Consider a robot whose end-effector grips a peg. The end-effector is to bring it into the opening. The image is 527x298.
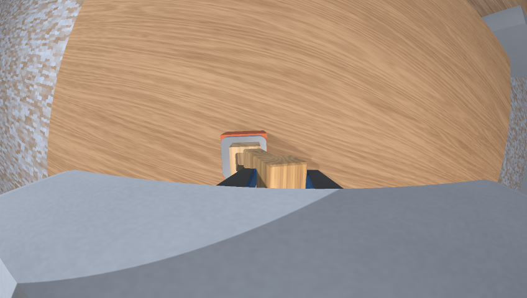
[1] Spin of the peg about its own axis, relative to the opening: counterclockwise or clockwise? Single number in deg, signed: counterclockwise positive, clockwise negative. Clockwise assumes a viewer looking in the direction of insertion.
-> -2
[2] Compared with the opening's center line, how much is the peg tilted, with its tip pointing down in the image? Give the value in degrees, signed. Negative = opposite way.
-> -1
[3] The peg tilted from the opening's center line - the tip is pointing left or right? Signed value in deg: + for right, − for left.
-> -14
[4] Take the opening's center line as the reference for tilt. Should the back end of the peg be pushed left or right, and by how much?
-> Left, 14°
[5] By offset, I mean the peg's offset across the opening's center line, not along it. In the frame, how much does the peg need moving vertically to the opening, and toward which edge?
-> 4 mm, toward the bottom edge
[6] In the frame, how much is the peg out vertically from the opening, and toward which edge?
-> 4 mm, toward the top edge
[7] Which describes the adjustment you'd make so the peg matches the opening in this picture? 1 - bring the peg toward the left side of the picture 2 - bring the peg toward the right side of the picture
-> 1
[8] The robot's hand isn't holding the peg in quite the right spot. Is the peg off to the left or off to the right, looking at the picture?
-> It's off to the right.
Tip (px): (252, 158)
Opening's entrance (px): (245, 162)
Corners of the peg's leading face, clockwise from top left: (243, 149), (261, 148), (261, 166), (243, 167)
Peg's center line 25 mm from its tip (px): (260, 164)
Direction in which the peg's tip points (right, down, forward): [-0.30, -0.15, 0.94]
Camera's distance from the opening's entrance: 18.4 cm
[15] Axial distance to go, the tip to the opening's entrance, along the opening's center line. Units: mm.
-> Unclear from nearly end-on: roughly 0 to 9 mm. A look from the side would help.
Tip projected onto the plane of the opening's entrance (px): (252, 157)
